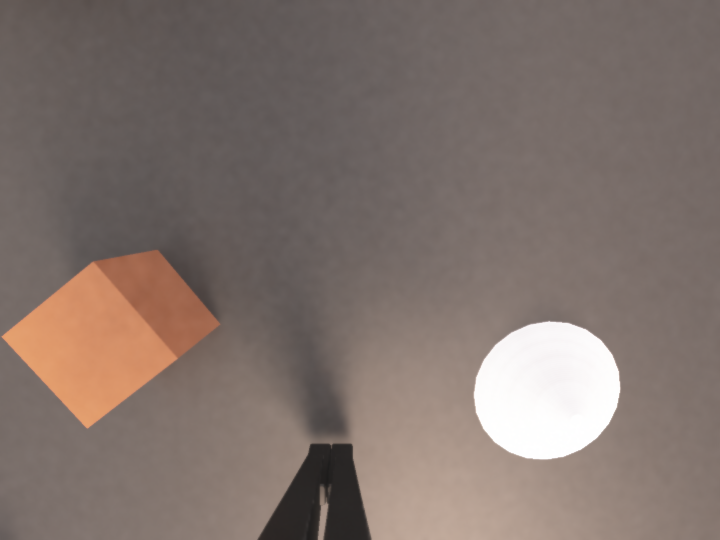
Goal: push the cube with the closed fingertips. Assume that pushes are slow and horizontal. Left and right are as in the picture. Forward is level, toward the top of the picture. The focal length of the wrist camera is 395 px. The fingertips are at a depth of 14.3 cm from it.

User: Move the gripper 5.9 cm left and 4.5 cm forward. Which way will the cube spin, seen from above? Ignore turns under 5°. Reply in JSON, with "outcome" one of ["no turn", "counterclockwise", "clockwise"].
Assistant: {"outcome": "no turn"}
